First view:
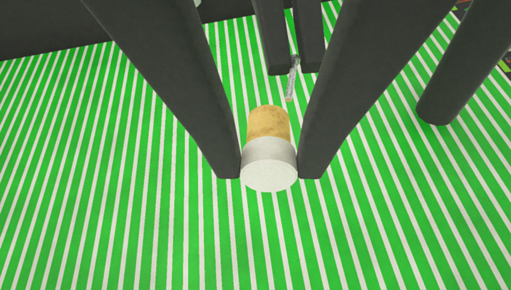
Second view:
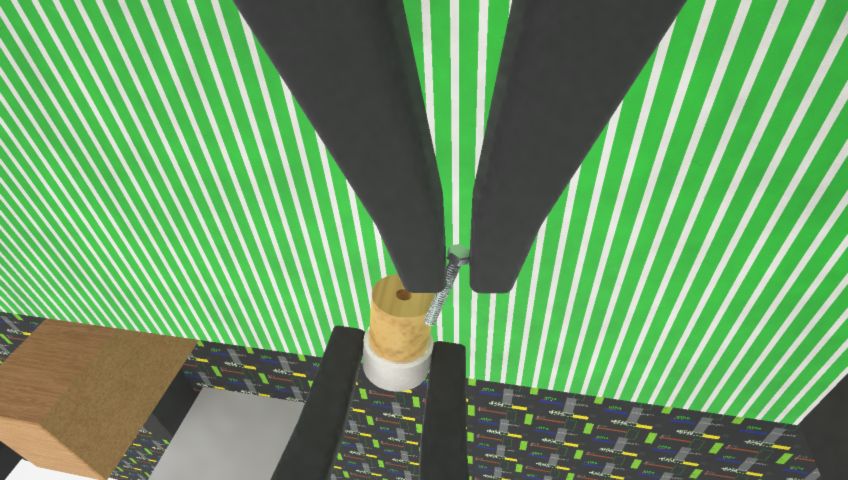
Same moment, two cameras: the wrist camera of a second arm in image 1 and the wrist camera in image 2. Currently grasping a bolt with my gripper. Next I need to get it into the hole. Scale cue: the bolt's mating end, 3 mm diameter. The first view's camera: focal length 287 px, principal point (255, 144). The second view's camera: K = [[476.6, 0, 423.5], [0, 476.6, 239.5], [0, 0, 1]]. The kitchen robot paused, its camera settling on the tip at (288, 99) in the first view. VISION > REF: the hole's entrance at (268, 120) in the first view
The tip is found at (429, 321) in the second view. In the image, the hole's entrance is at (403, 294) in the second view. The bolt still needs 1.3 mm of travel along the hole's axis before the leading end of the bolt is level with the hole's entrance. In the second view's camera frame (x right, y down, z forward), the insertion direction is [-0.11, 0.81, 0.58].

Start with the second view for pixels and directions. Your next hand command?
Swing the bolt's tail end 9.1° left and 5.7° away from the camera, pivoting on its tip. Move the bolt 8 mm left and 10 mm away from the camera. Then guide it straight in.

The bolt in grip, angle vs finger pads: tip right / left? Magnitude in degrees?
Left, 17.5°
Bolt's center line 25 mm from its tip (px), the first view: (295, 58)
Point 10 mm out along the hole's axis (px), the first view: (268, 103)
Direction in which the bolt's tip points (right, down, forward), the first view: [-0.18, 0.81, -0.55]
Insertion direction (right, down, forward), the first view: [-0.03, 0.77, -0.64]
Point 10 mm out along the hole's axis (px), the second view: (407, 265)
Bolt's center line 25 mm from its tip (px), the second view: (460, 251)
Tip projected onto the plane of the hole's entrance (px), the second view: (429, 325)
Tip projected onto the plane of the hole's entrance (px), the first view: (288, 102)

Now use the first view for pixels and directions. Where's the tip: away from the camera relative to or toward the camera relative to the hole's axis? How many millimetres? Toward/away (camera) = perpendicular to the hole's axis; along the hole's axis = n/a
Toward, 9 mm

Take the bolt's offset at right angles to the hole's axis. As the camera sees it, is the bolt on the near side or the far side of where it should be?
the near side
